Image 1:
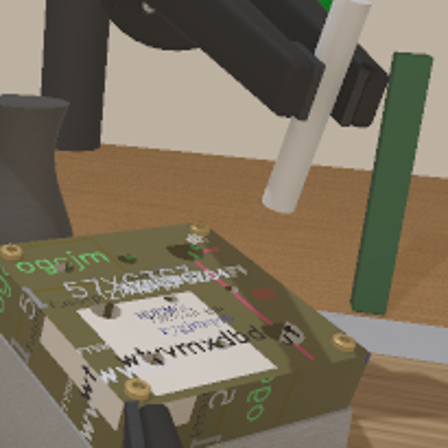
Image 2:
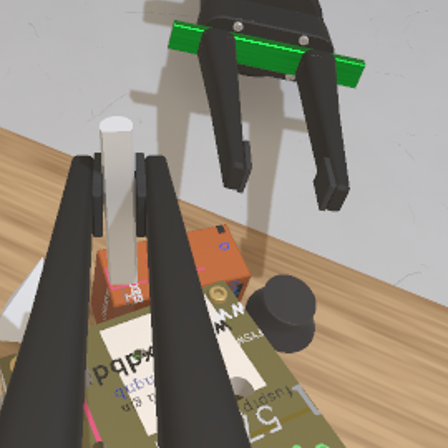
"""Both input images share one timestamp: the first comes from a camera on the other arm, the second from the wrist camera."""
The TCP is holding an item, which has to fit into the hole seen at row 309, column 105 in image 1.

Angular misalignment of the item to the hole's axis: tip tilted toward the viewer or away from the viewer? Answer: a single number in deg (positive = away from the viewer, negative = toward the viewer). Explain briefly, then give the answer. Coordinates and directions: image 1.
Tip at [277, 205]
30 mm back along its center line: [320, 89]
If it were straight, that would be at [316, 89]
The difference has a component of 1.2 px away from the viewer
At about 1.19 px/mm, that's 1.2 / 1.19 = 1.0 mm
Its rear end leans asin(1.0 / 30) = 2° that way, so its tip points toward the viewer
Answer: -2
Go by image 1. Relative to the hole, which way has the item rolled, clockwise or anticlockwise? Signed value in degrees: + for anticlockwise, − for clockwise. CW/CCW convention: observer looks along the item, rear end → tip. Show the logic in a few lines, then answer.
Across its tip, its midline runs from [262, 203] to [292, 207]
Matched to the hole, that would run from [265, 206] to [289, 204]
So it's rolled about 23° clockwise
Answer: -23
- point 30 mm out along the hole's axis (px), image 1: [130, 209]
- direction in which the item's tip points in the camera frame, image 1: [-0.21, 0.86, 0.46]
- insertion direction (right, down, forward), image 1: [-0.17, 0.86, 0.48]
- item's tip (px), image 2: [123, 277]
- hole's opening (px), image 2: [239, 390]
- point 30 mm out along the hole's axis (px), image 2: [248, 319]
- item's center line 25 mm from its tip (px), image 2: [120, 208]
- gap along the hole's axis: 38.6 mm
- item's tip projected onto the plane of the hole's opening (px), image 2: [122, 369]
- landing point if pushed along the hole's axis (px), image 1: [234, 334]
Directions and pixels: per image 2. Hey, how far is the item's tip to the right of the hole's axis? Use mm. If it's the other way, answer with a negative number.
-34.7
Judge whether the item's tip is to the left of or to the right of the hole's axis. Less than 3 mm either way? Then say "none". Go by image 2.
left
